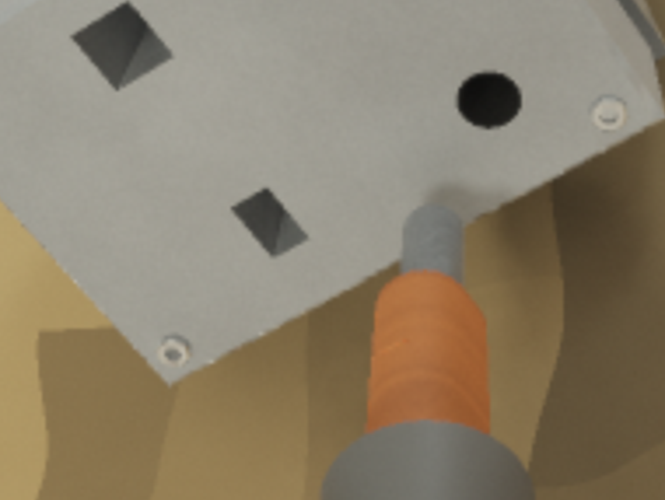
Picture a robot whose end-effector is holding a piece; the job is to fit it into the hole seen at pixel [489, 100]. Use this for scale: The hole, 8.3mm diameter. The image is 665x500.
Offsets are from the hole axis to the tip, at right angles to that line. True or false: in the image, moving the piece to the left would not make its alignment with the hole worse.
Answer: False
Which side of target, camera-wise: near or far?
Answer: Far.
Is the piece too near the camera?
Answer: No
